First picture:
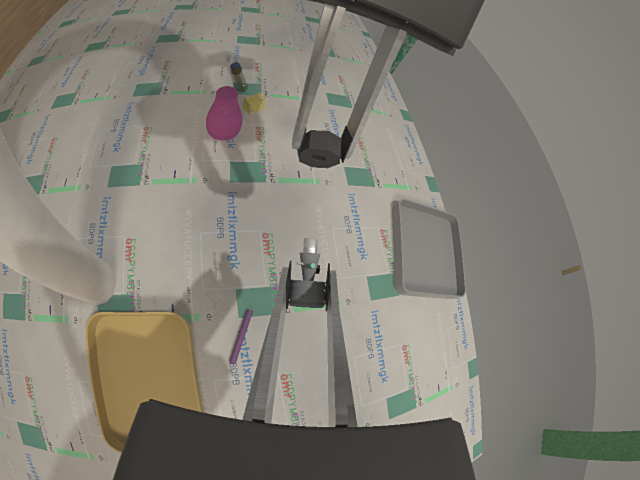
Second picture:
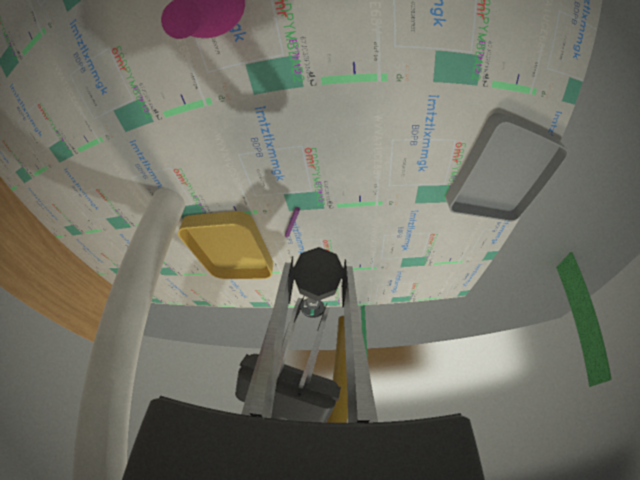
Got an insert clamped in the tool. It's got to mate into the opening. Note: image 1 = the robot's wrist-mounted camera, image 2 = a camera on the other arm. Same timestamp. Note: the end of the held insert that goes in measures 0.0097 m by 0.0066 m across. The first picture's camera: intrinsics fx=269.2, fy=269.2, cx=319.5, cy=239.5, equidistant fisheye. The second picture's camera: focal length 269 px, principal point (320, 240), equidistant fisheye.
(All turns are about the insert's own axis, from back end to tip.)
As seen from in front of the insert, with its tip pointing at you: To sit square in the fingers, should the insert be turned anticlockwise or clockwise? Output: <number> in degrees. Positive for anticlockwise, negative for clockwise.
-14

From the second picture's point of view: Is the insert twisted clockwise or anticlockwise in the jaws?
anticlockwise

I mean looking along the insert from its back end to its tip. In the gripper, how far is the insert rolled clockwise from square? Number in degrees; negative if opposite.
14
